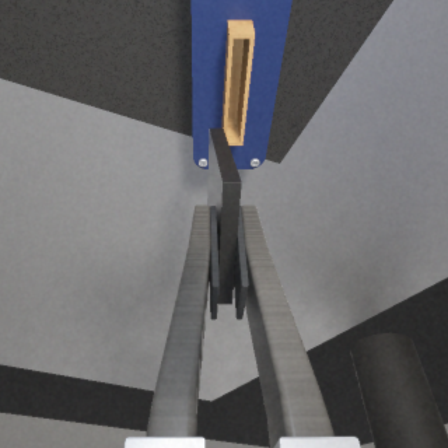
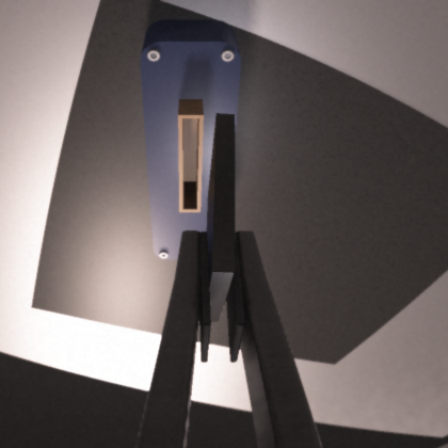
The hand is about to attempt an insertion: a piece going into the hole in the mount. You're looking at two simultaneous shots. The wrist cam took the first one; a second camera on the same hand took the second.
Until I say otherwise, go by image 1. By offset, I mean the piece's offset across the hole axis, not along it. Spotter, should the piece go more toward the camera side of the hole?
Yes

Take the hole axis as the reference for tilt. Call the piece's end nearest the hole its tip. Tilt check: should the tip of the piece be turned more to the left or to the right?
right

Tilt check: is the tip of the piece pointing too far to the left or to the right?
left

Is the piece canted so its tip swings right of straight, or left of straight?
Left

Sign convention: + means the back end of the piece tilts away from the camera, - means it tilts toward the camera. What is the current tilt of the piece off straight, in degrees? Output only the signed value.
-17

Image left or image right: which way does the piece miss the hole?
Image left

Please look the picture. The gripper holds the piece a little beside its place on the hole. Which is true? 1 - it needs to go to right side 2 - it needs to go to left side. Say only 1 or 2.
1

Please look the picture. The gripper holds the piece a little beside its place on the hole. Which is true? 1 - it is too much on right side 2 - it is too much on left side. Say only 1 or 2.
2
